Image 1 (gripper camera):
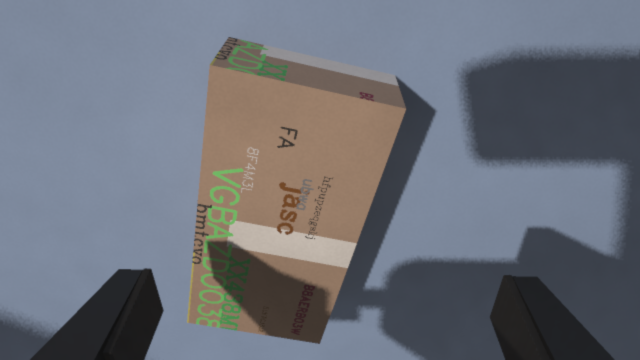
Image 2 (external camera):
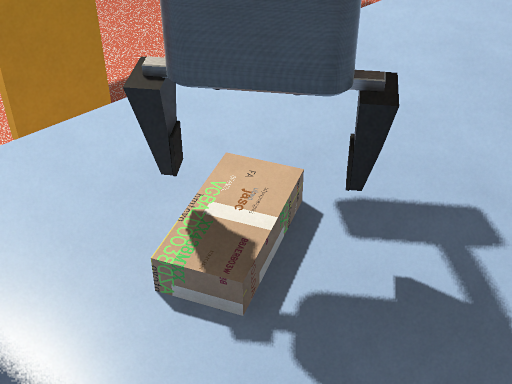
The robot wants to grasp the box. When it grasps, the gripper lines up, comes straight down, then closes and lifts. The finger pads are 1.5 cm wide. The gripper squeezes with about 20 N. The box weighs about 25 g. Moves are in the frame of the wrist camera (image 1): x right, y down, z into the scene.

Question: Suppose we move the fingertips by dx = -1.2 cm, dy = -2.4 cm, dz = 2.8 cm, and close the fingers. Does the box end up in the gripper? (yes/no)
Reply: yes

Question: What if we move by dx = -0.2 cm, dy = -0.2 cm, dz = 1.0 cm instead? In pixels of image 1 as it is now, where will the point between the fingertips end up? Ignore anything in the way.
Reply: (319, 275)

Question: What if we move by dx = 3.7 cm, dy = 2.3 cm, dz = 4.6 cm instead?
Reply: (429, 324)
